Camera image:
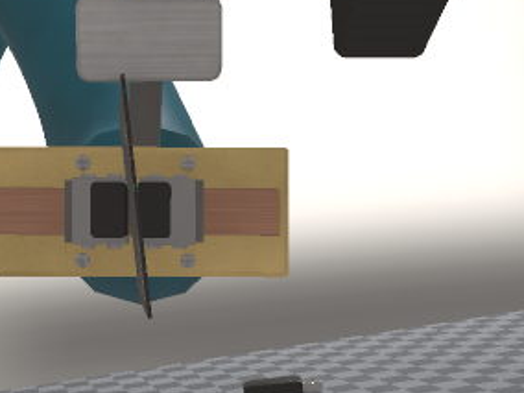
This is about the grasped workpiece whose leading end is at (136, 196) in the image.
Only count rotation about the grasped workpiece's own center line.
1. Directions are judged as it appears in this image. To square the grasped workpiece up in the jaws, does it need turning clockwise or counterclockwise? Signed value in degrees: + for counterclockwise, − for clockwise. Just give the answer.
-7
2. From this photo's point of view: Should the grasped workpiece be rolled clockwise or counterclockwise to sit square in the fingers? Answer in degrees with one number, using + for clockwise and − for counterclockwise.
7
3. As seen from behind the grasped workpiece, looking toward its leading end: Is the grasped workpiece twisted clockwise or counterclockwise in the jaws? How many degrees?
7° clockwise
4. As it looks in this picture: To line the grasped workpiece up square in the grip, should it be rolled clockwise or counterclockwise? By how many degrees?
7° clockwise
